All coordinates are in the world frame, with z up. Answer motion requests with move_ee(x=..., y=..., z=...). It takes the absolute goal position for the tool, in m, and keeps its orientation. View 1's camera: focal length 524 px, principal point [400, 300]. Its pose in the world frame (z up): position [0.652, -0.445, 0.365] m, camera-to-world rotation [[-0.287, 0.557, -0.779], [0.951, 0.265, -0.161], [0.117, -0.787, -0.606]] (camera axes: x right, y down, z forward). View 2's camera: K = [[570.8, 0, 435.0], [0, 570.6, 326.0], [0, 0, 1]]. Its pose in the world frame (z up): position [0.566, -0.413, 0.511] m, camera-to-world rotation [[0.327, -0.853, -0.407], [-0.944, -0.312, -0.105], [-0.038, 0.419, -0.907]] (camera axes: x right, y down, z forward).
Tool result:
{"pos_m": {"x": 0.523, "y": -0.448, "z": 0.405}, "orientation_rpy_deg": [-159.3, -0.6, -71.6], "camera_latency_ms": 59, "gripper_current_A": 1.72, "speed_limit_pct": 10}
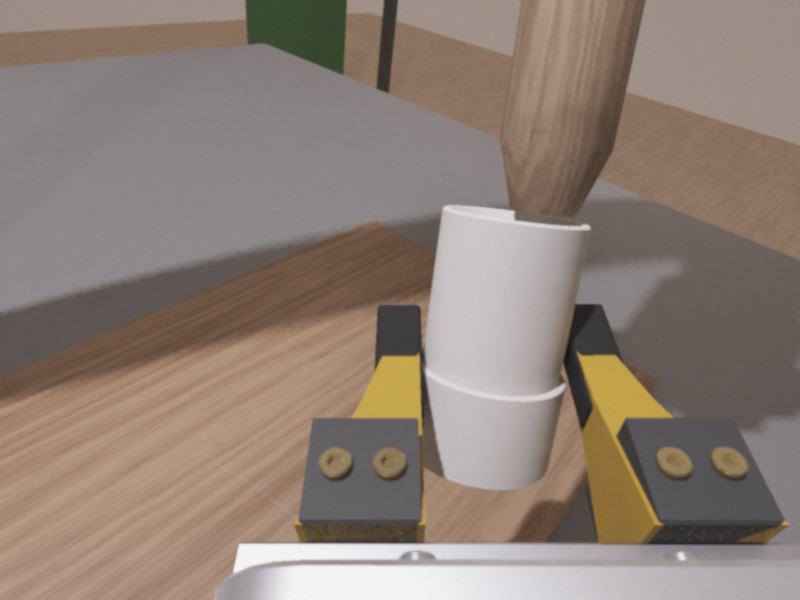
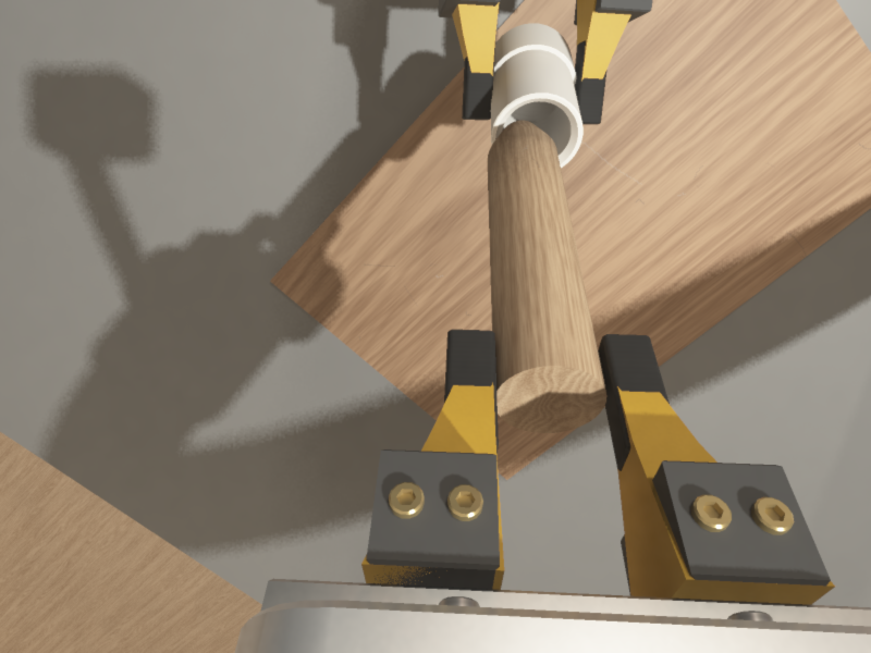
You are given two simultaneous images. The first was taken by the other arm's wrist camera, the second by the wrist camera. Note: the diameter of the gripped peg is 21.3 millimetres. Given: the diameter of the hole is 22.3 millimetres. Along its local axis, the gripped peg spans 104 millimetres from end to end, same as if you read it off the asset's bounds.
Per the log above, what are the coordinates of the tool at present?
{"x": 0.523, "y": -0.448, "z": 0.405}

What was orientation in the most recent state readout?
[-159.3, -0.6, -71.6]
